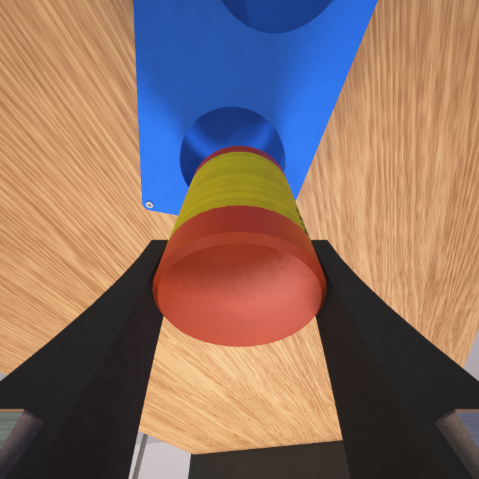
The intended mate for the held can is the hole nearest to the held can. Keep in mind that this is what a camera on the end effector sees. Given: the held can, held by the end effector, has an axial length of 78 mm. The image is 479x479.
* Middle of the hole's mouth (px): (232, 166)
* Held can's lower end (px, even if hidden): (239, 193)
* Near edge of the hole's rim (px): (233, 106)
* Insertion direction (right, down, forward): [0.00, -0.61, 0.79]
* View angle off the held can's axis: 26.6 degrees
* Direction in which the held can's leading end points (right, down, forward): [0.00, -0.61, 0.79]
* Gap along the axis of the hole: 1.9 cm
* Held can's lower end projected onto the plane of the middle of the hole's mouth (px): (239, 180)
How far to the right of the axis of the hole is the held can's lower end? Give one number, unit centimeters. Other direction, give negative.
+0.5
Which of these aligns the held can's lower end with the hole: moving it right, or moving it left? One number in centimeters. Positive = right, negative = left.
-0.5
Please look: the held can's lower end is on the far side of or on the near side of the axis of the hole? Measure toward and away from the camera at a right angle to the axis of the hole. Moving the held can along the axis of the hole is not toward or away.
Far side
